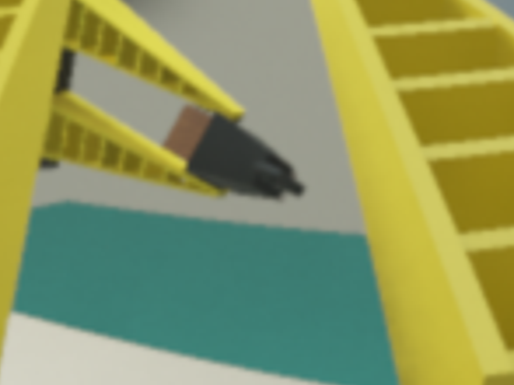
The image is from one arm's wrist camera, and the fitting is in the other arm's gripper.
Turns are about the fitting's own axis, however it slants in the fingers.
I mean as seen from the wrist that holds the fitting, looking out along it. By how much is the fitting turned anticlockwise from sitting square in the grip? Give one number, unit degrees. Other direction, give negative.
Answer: 27
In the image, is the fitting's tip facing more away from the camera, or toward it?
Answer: Toward
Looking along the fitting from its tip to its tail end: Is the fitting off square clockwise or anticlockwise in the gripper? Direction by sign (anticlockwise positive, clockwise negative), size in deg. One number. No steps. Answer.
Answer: -27
